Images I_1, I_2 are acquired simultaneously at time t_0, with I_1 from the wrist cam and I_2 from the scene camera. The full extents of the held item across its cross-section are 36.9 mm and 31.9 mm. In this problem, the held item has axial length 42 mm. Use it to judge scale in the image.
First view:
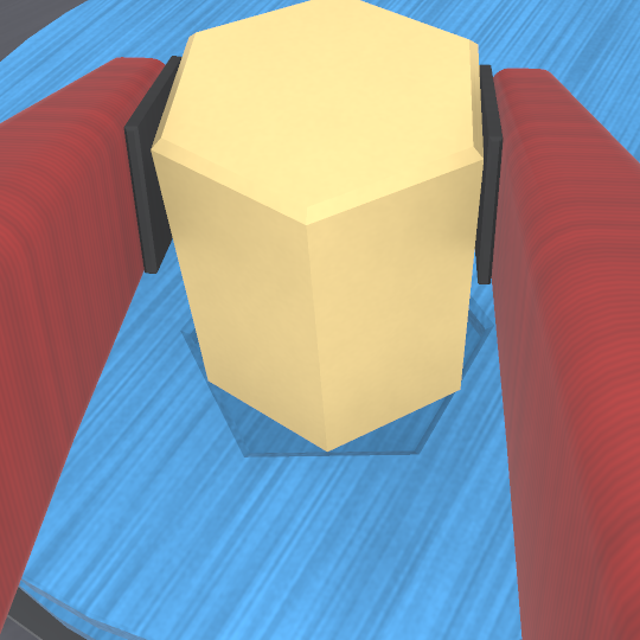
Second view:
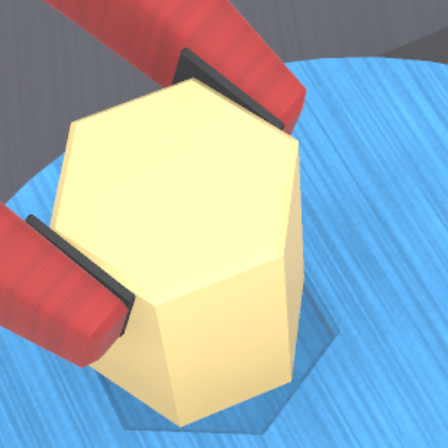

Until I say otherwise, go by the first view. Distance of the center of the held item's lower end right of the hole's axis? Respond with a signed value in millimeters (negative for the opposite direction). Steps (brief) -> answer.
Leading end at (340, 330), hole at (337, 327)
Gap along the axis ≈ 1.0 mm
Pushed straight in, it lands at (340, 334)
Its miss has a component of 2.6 px right
Scale that way ≈ 7.39 px/mm
Offset = 2.6 / 7.39 = 0.4 mm
So: 0.4
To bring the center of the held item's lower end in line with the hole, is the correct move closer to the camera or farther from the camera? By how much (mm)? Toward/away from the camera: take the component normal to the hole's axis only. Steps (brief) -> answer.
The first view: leading end at (340, 330), hole at (337, 327)
The second view: leading end at (197, 322), hole at (205, 326)
Let g be the gap along the axis, d the offset away from the first view's camera, and s the offset to the right in the first view
s ≈ 0.4 mm
In the first view it looks -0.4 mm out along the axis: 0.56 g + 0.83 d = -0.4
In the second view it looks 0.8 mm out along the axis: 0.5 g - 0.52 d - 0.69 s = 0.8
Solving: g = 1.0 mm, d = -1.1 mm
So: Farther, 1.1 mm
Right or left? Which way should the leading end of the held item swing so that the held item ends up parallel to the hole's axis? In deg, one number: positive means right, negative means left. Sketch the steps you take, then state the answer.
Leading end at (340, 330)
30 mm back along its center line: (330, 169)
If it were straight, that would be at (322, 178)
The difference has a component of 8.5 px right
At about 9.05 px/mm, that's 8.5 / 9.05 = 0.9 mm
Its top leans asin(0.9 / 30) = 2° that way, so its leading end points left
So: 2
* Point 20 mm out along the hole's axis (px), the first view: (326, 234)
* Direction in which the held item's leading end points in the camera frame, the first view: [0.00, 0.72, 0.70]
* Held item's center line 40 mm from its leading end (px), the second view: (175, 190)
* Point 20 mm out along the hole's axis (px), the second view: (192, 260)
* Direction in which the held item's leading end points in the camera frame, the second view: [-0.01, 0.49, 0.87]
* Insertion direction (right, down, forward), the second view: [0.01, 0.53, 0.85]
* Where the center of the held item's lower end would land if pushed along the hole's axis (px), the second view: (197, 325)
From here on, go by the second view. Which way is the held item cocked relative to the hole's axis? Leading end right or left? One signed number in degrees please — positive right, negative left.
-1
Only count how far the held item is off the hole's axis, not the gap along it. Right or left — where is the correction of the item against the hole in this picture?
Right
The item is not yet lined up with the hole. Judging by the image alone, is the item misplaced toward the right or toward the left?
Toward the left
